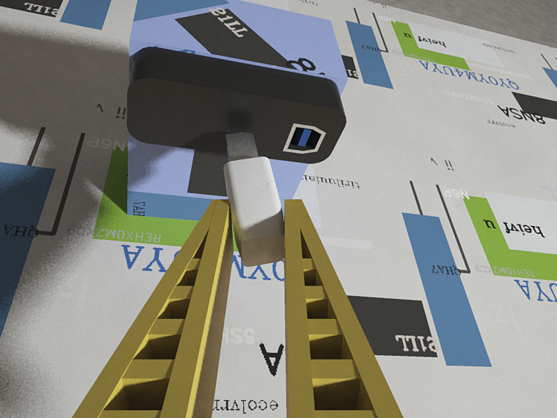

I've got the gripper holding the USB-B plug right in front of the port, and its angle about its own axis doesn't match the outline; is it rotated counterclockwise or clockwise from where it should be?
It's rotated 15° counterclockwise from where it should be.

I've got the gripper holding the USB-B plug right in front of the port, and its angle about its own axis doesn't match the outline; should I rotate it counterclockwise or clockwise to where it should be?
Rotate it 15° clockwise.

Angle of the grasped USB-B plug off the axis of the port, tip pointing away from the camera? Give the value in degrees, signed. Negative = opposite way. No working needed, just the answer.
-2

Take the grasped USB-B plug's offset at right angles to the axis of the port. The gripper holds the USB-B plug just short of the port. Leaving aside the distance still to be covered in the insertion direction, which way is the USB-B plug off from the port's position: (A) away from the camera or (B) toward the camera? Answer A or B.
B

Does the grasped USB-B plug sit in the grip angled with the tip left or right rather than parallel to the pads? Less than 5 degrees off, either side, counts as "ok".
left
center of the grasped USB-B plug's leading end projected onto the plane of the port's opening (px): (239, 131)
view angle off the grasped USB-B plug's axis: 46 degrees
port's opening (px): (304, 139)

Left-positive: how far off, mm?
18.1 mm

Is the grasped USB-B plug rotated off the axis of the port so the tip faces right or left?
left

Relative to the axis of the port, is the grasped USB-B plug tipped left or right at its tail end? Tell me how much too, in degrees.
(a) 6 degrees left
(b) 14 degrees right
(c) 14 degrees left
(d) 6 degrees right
d
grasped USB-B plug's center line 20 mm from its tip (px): (252, 201)
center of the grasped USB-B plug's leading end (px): (239, 142)
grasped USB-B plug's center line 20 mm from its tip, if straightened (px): (243, 200)
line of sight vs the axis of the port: 45 degrees
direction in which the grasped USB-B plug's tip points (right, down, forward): [-0.20, -0.80, 0.56]
